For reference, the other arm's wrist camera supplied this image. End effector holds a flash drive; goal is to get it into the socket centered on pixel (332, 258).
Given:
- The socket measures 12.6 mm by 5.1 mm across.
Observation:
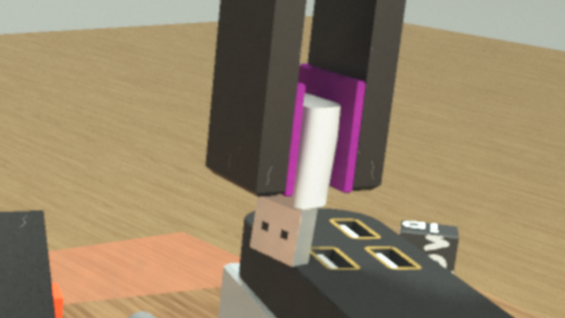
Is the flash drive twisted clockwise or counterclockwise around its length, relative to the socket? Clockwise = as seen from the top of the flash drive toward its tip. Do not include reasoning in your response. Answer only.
counterclockwise

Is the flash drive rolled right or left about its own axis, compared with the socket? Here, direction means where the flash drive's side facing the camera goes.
right

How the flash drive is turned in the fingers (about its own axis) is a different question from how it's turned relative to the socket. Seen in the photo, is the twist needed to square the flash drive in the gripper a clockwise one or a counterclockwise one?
It's a clockwise twist.

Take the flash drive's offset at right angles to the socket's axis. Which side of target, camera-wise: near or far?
Near.

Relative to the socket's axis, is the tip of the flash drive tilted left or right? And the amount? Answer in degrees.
left, 3°

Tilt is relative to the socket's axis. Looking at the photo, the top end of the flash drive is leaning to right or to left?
right
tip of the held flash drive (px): [278, 255]
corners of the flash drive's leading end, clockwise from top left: [249, 247], [265, 244], [308, 264], [292, 267]
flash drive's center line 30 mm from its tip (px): [302, 110]

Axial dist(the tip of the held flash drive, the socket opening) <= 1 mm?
yes
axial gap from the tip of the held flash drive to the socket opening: 0.5 mm
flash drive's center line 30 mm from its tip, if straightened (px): [294, 108]
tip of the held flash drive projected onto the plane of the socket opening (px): [278, 258]
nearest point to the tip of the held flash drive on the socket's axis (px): [332, 255]
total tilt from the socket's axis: 4°
